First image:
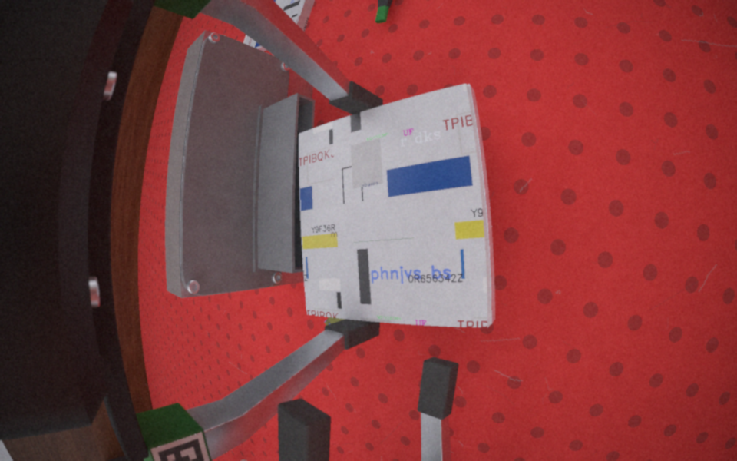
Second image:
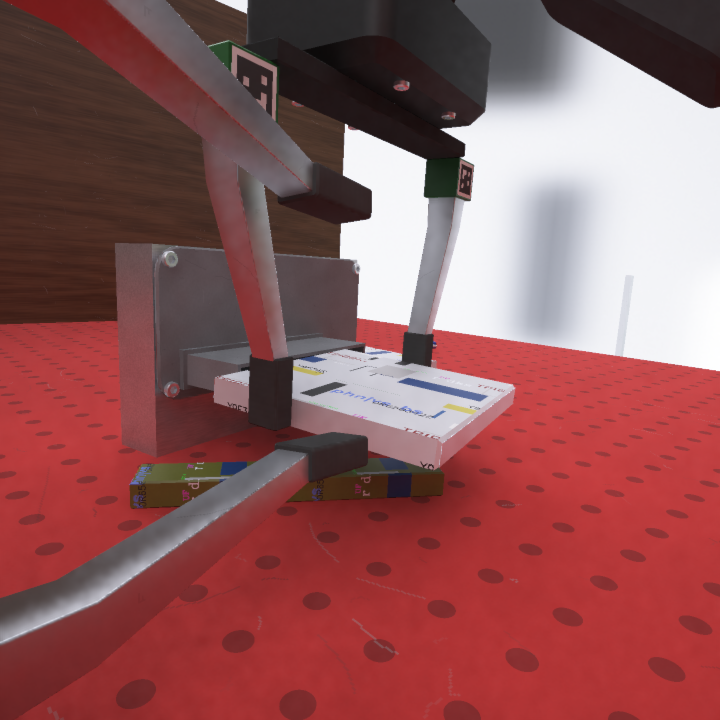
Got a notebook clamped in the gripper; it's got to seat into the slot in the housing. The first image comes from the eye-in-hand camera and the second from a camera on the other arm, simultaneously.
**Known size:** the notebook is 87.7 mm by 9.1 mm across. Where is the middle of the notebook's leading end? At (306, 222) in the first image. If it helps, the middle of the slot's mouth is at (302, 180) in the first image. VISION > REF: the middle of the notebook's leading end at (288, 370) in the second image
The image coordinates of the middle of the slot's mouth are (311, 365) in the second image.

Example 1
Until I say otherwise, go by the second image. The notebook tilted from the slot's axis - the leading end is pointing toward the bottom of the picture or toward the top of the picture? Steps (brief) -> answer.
Leading end at (288, 370)
50 mm back along its center line: (393, 396)
If it were straight, that would be at (390, 390)
The difference has a component of 6.3 px toward the bottom of the picture
At about 2.66 px/mm, that's 6.3 / 2.66 = 2.4 mm
Its tail end leans asin(2.4 / 50) = 3° that way, so its leading end points toward the top of the picture
=> Up

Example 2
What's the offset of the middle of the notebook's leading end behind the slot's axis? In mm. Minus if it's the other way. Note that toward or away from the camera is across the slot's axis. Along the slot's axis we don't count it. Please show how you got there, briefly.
The second image: leading end at (288, 370), slot at (311, 365)
The first image: leading end at (306, 222), slot at (302, 180)
Let g be the gap along the axis, d the offset away from the second image's camera, and s the offset downward in the second image
s ≈ 3.9 mm
In the second image it looks -9.3 mm out along the axis: 0.79 g + 0.61 d - 0.01 s = -9.3
In the first image it looks 20.3 mm across the axis (down is positive): -0.88 d + 0.48 s = 20.3
Solving: g = 4.4 mm, d = -20.9 mm
=> -20.9

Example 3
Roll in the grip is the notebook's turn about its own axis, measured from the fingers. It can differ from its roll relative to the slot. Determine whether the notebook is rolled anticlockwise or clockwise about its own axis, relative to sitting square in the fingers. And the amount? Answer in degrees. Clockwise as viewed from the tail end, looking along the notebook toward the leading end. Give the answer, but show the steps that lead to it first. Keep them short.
Across its leading end, its midline runs from (287, 378) to (288, 362)
Square in the fingers, that would run from (287, 378) to (288, 362)
So it's rolled about 0°
=> 0°

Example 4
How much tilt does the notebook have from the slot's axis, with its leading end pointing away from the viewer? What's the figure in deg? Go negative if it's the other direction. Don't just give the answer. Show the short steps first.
If it were straight, the notebook would be seen about 50° from end-on
It's seen about 55° from end-on
Its tail end leans 55 - 50 = 5° away from the viewer, so its leading end points toward the viewer
=> -5
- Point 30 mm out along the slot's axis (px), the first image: (348, 172)
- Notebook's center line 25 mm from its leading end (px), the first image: (347, 217)
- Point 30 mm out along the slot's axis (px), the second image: (365, 375)
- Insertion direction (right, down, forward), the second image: [-0.83, -0.13, 0.54]
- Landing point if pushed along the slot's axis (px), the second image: (280, 369)
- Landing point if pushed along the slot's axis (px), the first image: (299, 222)

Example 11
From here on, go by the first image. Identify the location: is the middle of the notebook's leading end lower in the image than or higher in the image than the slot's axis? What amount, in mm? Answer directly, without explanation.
Lower, 20.8 mm
